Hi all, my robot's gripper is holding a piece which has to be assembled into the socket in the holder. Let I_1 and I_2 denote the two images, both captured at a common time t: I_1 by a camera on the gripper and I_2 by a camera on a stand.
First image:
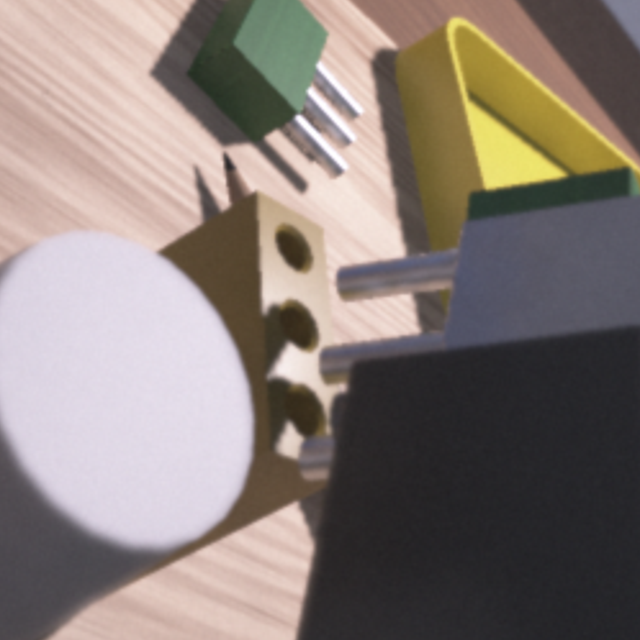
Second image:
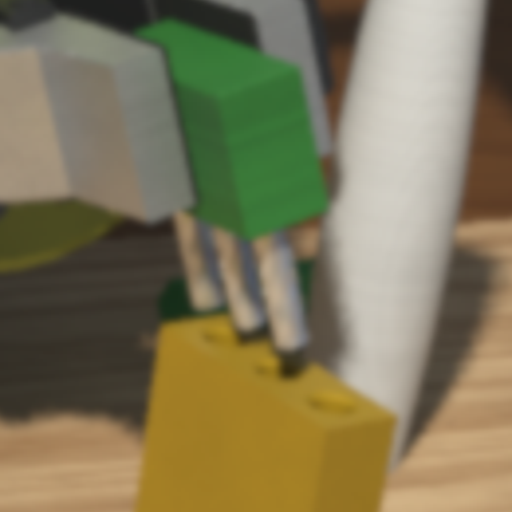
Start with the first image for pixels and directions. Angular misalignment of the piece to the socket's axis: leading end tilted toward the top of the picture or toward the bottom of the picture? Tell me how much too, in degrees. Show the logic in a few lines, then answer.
Leading end at [327, 365]
10 mm back along its center line: [403, 355]
If it were straight, that would be at [391, 330]
The difference has a component of 28.0 px toward the bottom of the picture
At about 8.45 px/mm, that's 28.0 / 8.45 = 3.3 mm
Its back end leans asin(3.3 / 10) = 19° that way, so its leading end points toward the top of the picture
Answer: Up, 19 degrees
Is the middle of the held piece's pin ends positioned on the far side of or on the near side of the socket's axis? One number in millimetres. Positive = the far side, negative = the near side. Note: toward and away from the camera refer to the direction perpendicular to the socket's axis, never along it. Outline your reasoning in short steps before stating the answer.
The first image: leading end at [327, 365], socket at [299, 325]
The second image: leading end at [250, 321], socket at [278, 369]
Let g be the gap along the axis, d the offset away from the first image's camera, and s the offset downward in the first image
s ≈ 6.0 mm
In the first image it looks 0.6 mm out along the axis: 0.84 g + 0.55 d - 0.01 s = 0.6
In the second image it looks 6.0 mm out along the axis: 0.92 g - 0.38 d + 0.07 s = 6.0
Solving: g = 4.0 mm, d = -4.9 mm
Answer: -4.9
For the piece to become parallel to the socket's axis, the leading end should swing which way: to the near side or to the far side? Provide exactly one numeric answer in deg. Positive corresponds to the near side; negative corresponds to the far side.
-5
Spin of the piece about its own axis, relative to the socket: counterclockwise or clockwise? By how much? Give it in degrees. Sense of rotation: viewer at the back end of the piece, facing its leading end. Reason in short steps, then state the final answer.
Across its leading end, its midline runs from [304, 476] to [346, 270]
Matched to the socket, that would run from [313, 483] to [339, 261]
So it's rolled about 9° clockwise
Answer: Clockwise, 9 degrees
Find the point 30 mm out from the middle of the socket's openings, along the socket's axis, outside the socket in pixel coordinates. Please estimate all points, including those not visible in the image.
[491, 218]
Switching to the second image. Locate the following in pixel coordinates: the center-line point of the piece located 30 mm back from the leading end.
[207, 122]
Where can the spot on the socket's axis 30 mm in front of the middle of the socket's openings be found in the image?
[311, 169]
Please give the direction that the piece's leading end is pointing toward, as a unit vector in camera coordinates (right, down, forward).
[0.18, 0.87, 0.45]
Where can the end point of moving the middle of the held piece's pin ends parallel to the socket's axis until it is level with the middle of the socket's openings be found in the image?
[246, 348]
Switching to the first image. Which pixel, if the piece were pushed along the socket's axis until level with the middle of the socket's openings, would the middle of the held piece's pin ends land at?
[301, 379]
